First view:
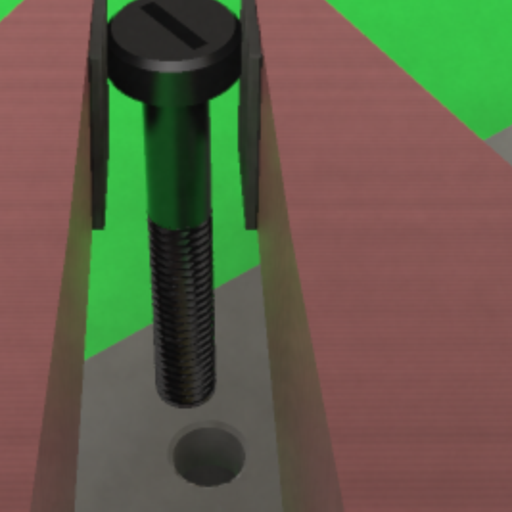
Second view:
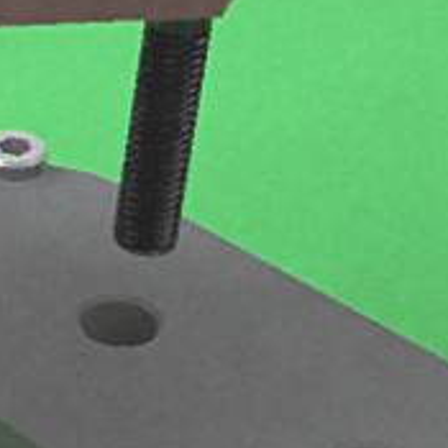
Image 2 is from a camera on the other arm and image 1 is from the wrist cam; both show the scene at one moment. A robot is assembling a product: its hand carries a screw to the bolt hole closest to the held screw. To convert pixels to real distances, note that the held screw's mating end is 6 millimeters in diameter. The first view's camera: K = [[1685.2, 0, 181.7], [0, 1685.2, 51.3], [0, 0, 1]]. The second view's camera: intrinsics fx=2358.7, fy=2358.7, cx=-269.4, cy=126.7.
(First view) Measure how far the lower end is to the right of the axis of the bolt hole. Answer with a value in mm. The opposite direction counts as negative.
-2.1
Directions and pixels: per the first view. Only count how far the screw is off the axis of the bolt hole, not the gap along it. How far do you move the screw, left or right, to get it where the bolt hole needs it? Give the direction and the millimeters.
2.1 mm right
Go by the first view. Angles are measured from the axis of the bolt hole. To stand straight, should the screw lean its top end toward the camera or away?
toward
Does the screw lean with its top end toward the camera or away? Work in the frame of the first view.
away
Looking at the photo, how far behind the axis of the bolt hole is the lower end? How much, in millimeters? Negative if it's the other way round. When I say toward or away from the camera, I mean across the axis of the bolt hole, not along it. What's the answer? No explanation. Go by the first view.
2.3
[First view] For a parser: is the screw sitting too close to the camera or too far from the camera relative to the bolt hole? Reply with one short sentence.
It is too far from the camera.
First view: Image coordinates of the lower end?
[186, 387]
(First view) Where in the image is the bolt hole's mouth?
[208, 453]
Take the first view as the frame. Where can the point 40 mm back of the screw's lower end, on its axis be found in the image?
[174, 50]
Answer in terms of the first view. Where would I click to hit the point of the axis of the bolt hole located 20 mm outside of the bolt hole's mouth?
[206, 315]
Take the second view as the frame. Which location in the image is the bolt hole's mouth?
[119, 320]
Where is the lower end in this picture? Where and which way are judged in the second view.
[144, 239]
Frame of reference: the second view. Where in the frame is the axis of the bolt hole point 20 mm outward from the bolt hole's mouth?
[134, 134]
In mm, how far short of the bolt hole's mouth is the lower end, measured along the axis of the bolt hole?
7.3 mm
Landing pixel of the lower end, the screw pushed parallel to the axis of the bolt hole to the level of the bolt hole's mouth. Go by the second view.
[138, 305]
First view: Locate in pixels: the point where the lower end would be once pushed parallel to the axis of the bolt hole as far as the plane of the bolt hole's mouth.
[187, 435]
